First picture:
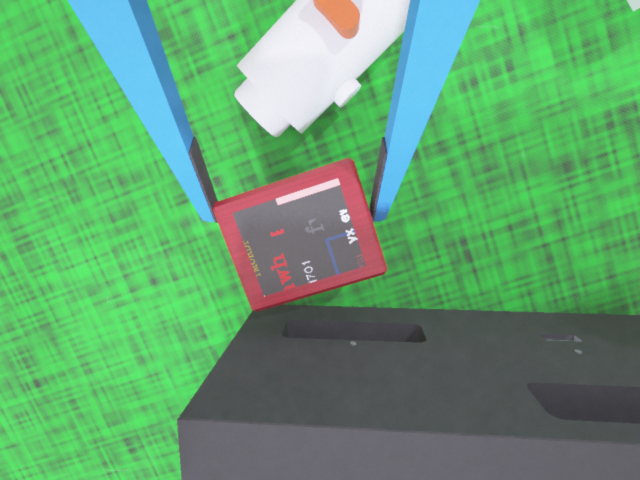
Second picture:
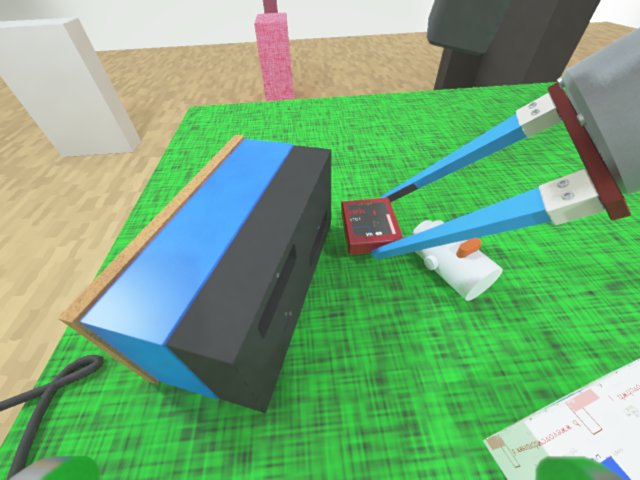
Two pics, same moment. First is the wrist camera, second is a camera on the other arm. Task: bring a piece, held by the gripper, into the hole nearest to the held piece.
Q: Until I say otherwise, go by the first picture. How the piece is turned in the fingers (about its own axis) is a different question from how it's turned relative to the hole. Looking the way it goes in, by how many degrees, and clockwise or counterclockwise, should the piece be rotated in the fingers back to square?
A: It should be rotated 5° counterclockwise back to square.

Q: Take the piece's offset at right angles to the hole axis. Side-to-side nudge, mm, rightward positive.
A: 11.8 mm

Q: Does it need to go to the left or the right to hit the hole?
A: right

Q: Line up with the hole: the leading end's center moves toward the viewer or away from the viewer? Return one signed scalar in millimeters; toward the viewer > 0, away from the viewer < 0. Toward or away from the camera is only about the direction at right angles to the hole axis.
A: -3.9

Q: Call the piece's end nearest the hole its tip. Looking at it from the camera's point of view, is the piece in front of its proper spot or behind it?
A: front

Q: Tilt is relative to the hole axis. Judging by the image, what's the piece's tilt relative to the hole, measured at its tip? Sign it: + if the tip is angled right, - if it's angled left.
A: 18°

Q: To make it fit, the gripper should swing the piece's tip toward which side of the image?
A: Left

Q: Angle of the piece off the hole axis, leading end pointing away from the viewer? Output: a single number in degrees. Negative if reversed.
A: 1

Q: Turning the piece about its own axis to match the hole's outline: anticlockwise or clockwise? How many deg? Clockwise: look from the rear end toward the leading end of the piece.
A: Clockwise, 1°
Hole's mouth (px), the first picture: (352, 330)
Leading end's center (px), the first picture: (320, 288)
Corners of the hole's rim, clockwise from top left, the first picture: (287, 319), (419, 323), (428, 342), (280, 337)
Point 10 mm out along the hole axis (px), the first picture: (353, 304)
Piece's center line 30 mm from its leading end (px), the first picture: (292, 207)
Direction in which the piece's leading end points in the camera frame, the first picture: [0.31, 0.93, 0.17]
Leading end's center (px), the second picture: (344, 226)
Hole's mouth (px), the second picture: (318, 237)
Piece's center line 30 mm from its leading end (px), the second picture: (382, 223)
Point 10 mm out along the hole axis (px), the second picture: (331, 239)
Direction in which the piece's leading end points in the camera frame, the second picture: [-1.00, 0.08, 0.01]
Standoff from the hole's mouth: 17.2 mm
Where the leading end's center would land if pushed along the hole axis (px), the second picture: (322, 223)
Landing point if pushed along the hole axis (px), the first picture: (320, 334)
